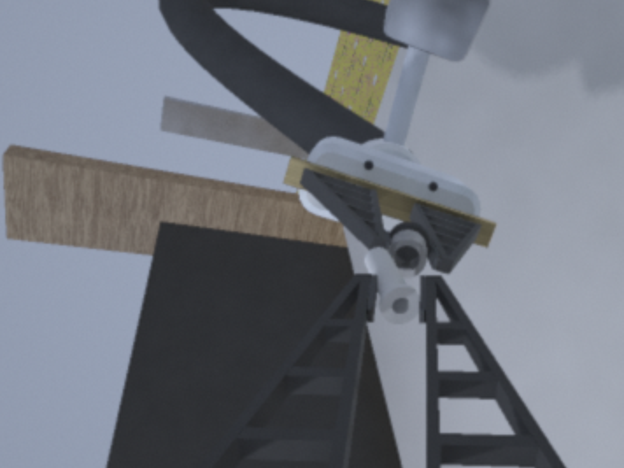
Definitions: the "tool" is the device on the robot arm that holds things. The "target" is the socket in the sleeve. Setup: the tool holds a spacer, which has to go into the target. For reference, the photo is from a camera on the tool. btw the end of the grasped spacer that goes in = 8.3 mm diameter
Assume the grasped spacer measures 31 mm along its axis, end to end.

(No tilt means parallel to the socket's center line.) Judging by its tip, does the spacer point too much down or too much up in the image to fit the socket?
up

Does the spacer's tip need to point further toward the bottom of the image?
Yes

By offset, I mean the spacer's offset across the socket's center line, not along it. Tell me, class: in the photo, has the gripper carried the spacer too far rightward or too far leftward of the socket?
It has carried it too far leftward.

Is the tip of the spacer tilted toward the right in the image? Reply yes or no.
no

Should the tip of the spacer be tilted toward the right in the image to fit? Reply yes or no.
yes

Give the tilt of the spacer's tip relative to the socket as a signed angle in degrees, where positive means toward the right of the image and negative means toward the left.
-16°
